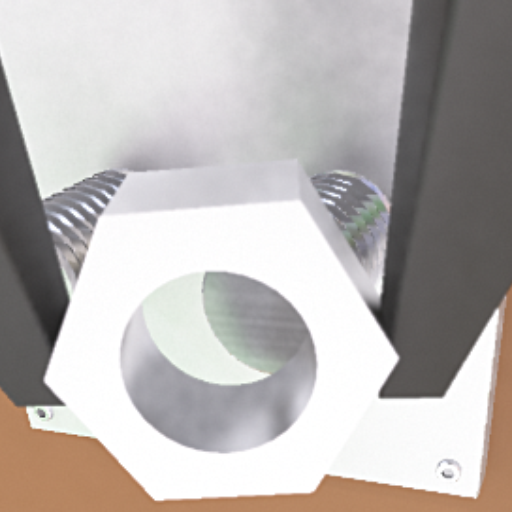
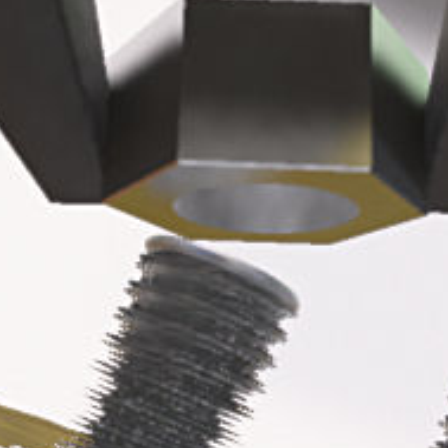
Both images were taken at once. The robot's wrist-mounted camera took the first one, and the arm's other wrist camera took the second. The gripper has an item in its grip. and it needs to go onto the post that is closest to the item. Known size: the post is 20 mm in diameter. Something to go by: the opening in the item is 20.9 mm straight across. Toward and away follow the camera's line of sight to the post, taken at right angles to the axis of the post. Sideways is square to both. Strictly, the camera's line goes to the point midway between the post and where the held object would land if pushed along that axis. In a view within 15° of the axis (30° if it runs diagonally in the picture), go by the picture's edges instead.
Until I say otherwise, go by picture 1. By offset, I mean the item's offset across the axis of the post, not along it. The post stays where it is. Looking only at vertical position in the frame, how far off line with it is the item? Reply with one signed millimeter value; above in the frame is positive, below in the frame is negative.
+3 mm
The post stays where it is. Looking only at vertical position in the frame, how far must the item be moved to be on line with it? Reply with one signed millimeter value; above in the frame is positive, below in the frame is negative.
-3 mm
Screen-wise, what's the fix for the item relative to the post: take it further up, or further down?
Take it further down on the screen.
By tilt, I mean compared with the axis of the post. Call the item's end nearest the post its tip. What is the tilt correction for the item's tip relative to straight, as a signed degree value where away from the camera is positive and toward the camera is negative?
-16°
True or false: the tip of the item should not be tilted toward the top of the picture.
True
